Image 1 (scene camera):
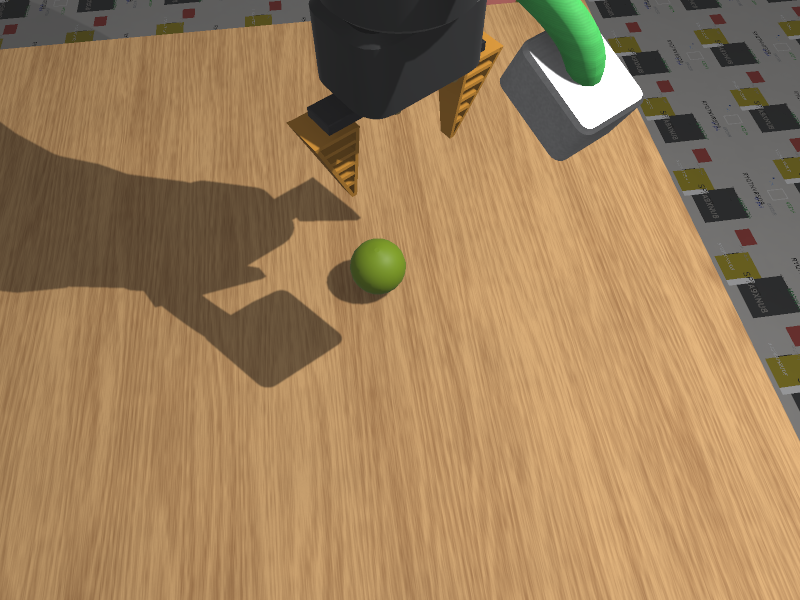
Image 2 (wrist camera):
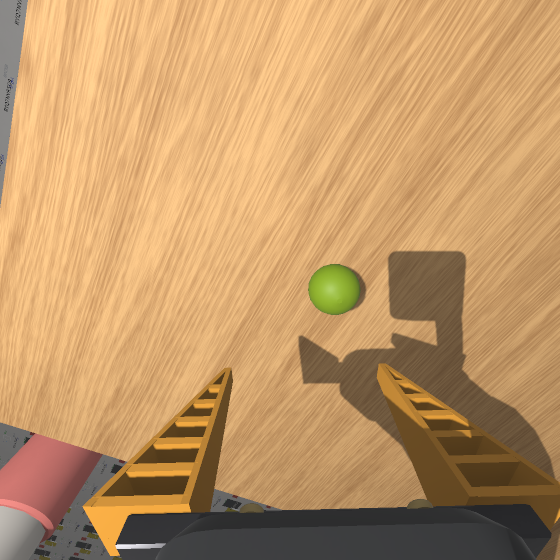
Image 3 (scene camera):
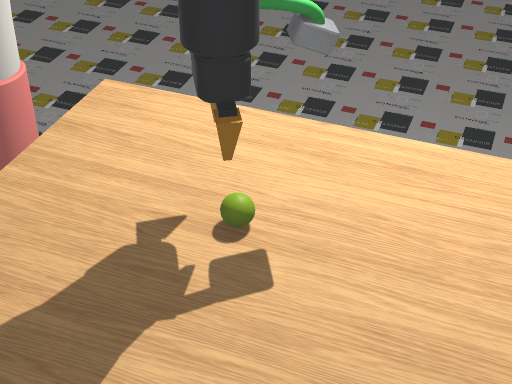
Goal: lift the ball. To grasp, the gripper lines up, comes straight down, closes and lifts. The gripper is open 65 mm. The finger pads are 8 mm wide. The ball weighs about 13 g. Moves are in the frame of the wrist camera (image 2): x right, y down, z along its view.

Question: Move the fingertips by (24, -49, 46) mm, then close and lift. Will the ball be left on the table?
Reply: Yes.

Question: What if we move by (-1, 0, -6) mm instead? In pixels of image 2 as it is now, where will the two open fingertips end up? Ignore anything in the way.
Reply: (227, 379) and (381, 375)

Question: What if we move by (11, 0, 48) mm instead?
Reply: (264, 345) and (365, 343)

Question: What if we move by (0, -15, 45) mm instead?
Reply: (246, 323) and (349, 320)

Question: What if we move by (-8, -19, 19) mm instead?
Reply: (224, 323) and (348, 320)
